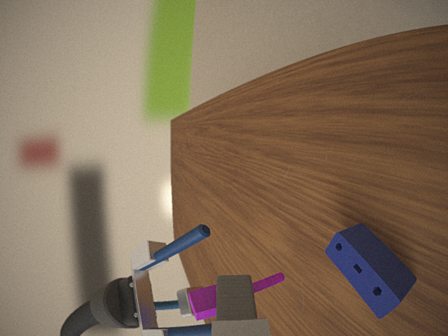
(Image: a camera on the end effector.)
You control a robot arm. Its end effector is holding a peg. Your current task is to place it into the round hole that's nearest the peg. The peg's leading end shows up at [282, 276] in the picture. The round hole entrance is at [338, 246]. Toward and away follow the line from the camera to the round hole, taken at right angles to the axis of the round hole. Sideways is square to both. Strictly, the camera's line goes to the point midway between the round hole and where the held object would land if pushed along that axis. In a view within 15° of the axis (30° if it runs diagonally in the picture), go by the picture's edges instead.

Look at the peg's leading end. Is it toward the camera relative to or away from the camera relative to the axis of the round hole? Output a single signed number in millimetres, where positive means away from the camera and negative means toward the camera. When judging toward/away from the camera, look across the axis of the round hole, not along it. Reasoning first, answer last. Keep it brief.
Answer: Tip at [282, 276], round hole at [338, 246]
Gap along the axis ≈ 64.1 mm
Pushed straight in, it lands at [343, 250]
Its miss has a component of 3.3 px toward the camera
Scale that way ≈ 0.91 px/mm
Offset = 3.3 / 0.91 = 3.6 mm
Answer: -3.6

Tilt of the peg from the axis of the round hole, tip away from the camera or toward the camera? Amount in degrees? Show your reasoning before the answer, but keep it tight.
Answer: If it were straight, the peg would be seen about 57° from end-on
It's seen about 60° from end-on
Its rear end leans 60 - 57 = 3° away from the camera, so its tip points toward the camera
Answer: toward, 3°

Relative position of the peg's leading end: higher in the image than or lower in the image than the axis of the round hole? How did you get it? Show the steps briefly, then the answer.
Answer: Tip at [282, 276], round hole at [338, 246]
Gap along the axis ≈ 64.1 mm
Pushed straight in, it lands at [343, 250]
Its miss has a component of 5.1 px down in the image
Scale that way ≈ 1.16 px/mm
Offset = 5.1 / 1.16 = 4.4 mm
Answer: lower
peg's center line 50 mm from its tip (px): [207, 302]
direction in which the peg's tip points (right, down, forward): [0.93, -0.12, 0.34]
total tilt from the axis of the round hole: 5°
